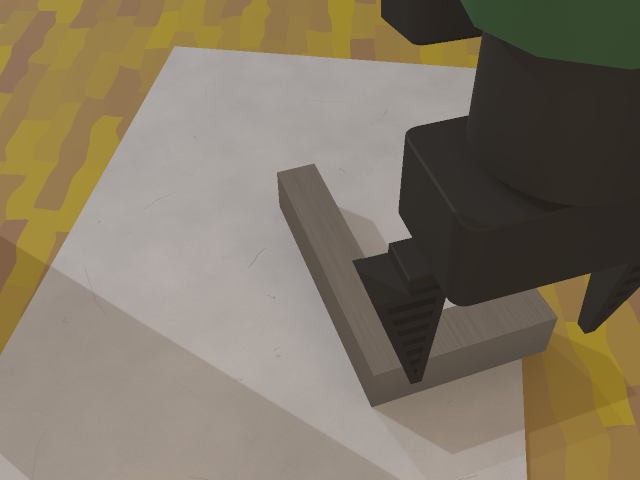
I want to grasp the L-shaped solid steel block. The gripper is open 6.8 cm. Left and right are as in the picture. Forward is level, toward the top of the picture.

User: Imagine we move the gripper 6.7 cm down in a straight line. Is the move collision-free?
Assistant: No
